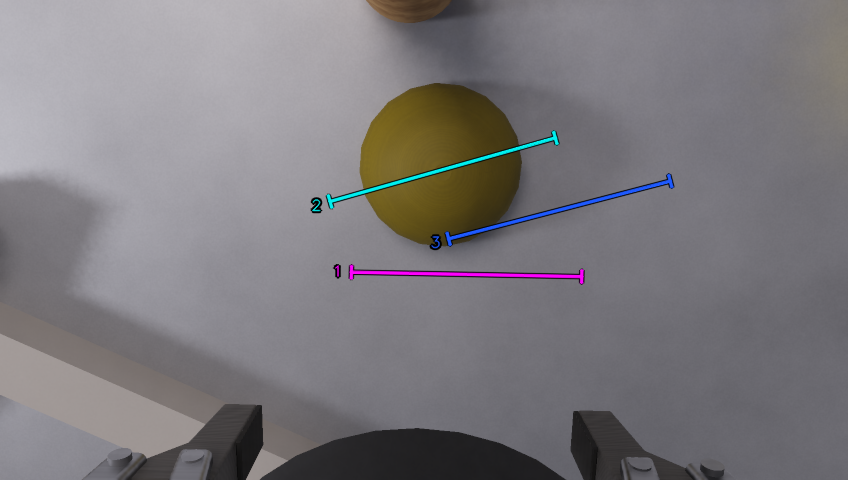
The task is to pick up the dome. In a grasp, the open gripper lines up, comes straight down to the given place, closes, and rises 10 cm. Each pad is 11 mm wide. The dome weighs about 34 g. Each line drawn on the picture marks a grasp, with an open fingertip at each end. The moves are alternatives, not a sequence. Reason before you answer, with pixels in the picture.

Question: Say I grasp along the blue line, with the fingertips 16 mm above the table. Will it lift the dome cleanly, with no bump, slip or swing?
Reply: Open fingertips: (448, 238) and (670, 181)
Way in: a finger hits the dome at (444, 228).
Answer: No.

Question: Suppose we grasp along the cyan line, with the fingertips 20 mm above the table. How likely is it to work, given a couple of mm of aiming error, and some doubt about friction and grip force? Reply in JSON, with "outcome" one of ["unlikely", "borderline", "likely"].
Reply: Open fingertips: (330, 201) and (555, 137)
Way in: clear.
The fingers overlap it by 10 mm from their tips.
They meet a corner or a slope.
That's too steep for friction to hold.
Answer: {"outcome": "unlikely"}
